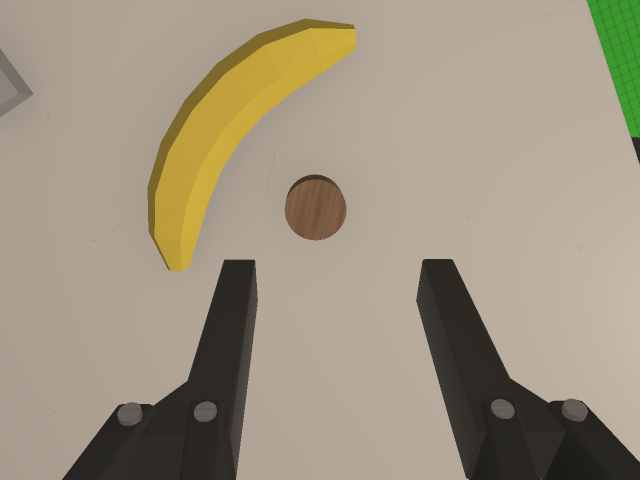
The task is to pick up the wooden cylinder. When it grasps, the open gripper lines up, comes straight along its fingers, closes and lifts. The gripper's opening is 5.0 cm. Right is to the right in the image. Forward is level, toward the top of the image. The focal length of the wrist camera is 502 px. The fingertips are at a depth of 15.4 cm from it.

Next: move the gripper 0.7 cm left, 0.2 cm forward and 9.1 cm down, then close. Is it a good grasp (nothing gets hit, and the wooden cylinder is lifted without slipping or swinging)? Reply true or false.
true

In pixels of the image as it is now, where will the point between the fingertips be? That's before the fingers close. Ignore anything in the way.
(311, 216)

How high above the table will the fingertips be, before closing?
1.4 cm

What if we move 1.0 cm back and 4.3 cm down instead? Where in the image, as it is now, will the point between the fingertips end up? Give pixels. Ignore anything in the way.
(331, 270)

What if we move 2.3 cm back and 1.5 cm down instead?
(334, 329)

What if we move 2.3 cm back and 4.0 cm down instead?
(331, 304)

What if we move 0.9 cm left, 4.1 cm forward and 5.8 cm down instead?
(306, 136)

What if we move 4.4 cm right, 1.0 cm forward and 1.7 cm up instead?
(504, 264)

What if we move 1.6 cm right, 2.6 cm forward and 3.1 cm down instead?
(378, 182)

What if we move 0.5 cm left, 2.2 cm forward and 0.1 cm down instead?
(323, 209)
